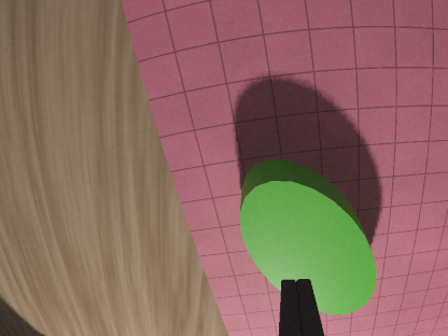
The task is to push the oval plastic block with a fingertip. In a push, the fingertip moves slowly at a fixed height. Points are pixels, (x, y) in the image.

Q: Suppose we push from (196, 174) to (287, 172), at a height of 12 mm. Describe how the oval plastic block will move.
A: It slides, and turns clockwise by about 20° (seen from above).
